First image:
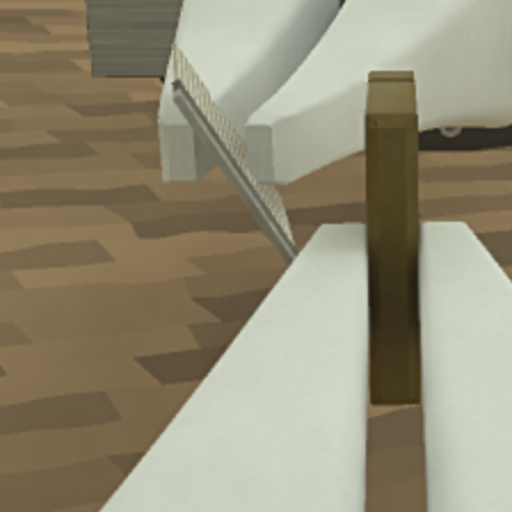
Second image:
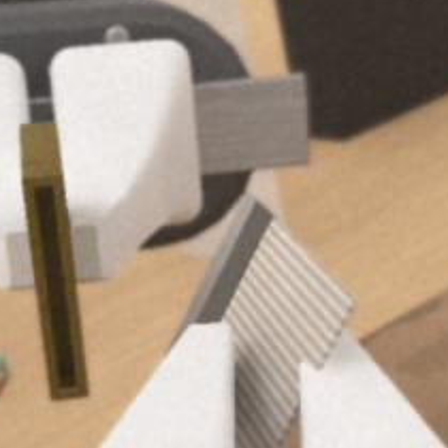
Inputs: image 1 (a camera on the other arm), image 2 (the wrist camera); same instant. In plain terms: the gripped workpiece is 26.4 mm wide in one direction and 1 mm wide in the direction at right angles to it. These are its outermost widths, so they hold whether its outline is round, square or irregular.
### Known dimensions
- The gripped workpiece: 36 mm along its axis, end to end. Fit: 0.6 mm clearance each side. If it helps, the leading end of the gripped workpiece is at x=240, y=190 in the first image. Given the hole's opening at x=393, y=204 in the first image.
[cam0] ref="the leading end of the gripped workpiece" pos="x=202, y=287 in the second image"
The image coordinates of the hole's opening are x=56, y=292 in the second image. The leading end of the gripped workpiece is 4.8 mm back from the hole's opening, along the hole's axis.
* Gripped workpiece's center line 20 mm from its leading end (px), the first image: x=233, y=149
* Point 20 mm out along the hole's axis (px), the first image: x=393, y=162
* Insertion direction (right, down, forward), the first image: [0.00, 0.32, -0.95]
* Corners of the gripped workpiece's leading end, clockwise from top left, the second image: x=245, y=191, x=252, y=194, x=161, y=378, x=154, y=376
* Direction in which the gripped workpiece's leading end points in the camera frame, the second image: [-0.30, -0.41, 0.86]
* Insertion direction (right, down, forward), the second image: [-0.17, -0.44, 0.88]
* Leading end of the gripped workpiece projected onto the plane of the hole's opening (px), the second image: x=197, y=272
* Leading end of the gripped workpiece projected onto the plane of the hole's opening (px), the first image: x=236, y=200

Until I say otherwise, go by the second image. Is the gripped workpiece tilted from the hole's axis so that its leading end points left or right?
Left

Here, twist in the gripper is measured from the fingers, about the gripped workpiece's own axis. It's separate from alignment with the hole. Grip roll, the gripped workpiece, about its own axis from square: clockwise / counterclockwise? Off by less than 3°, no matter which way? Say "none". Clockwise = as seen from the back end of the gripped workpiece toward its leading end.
Clockwise

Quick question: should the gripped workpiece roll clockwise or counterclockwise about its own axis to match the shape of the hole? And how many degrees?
30.8° counterclockwise

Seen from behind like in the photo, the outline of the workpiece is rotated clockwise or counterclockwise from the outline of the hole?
clockwise
